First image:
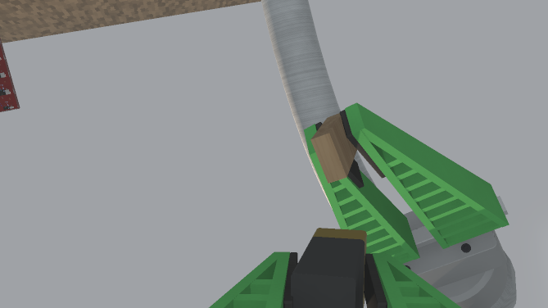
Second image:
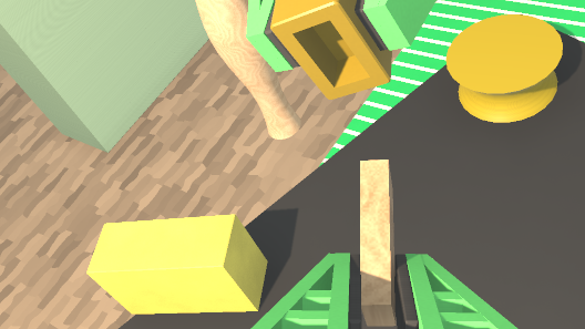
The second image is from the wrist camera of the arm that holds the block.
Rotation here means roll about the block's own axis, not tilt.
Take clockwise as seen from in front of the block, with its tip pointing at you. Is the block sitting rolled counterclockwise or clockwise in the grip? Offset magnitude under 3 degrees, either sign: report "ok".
clockwise
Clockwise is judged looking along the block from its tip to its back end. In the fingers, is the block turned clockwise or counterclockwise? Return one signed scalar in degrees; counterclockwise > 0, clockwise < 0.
-7
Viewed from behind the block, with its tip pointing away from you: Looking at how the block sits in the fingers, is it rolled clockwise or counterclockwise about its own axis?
counterclockwise
